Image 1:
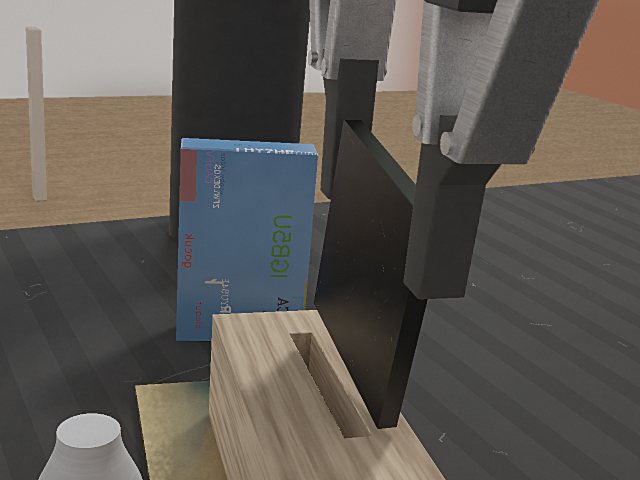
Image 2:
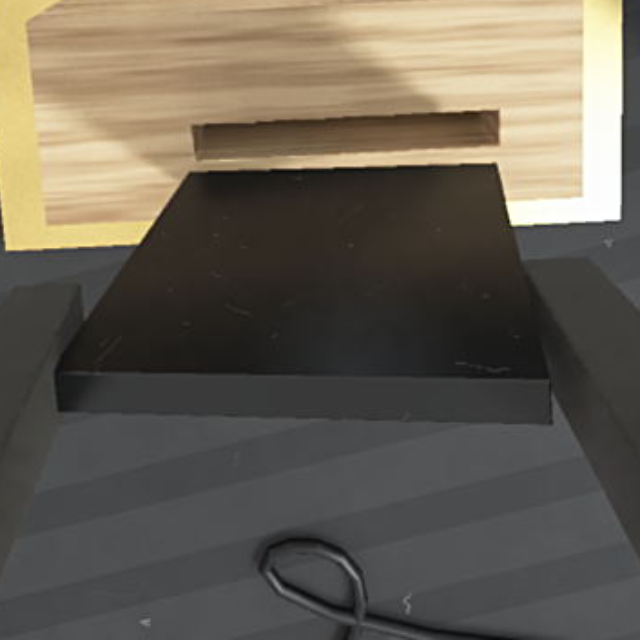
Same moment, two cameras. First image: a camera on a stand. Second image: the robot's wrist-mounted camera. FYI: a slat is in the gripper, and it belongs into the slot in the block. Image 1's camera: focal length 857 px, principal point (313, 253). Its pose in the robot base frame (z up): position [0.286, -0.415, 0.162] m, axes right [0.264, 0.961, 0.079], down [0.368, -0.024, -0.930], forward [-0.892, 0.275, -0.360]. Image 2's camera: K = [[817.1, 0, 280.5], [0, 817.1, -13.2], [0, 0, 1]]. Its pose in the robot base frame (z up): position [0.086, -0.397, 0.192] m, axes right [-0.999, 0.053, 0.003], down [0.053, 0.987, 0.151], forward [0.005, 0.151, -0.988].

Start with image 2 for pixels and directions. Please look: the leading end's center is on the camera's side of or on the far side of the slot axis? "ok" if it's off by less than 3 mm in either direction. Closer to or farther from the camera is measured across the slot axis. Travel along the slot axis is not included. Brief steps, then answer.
Image 2: leading end at (339, 180), slot at (346, 135)
Image 1: leading end at (351, 360), slot at (326, 379)
Let g be the gap along the axis, d the offset away from image 2's camera, and s the offset to the right in image 2
s ≈ -3.2 mm
In image 2 it looks 7.8 mm out along the axis: 0.33 g + 0.94 d + 0.03 s = 7.8
In image 1 it looks 6.2 mm out along the axis: 0.87 g + 0.23 d + 0.43 s = 6.2
Solving: g = 7.2 mm, d = 5.9 mm
So: far side
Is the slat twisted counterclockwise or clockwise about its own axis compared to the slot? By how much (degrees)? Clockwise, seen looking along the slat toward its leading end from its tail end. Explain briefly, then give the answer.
Across its leading end, its midline runs from (191, 184) to (497, 176)
Matched to the slot, that would run from (190, 178) to (497, 182)
So it's rolled about 2° counterclockwise
So: counterclockwise, 2 degrees
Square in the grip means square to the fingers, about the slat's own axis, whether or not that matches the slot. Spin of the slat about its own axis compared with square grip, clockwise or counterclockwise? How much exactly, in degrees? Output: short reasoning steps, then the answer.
Across its leading end, its midline runs from (191, 184) to (497, 176)
Square in the fingers, that would run from (190, 178) to (497, 182)
So it's rolled about 2° counterclockwise
So: counterclockwise, 2 degrees
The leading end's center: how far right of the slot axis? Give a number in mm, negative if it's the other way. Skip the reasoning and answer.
-3.2
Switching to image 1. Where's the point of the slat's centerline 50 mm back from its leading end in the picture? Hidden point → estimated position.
(381, 209)
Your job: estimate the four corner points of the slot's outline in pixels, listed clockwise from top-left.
(289, 333), (311, 332), (371, 435), (344, 437)
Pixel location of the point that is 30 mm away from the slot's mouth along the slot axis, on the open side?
(335, 286)
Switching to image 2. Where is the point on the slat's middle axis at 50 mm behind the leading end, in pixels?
(303, 332)
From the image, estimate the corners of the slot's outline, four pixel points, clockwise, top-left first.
(192, 125), (499, 109), (499, 145), (194, 161)
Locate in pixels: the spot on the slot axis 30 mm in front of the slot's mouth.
(361, 197)
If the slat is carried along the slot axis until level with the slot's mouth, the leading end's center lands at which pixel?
(336, 166)
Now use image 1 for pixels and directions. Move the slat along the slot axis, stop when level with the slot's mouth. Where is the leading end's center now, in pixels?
(348, 381)
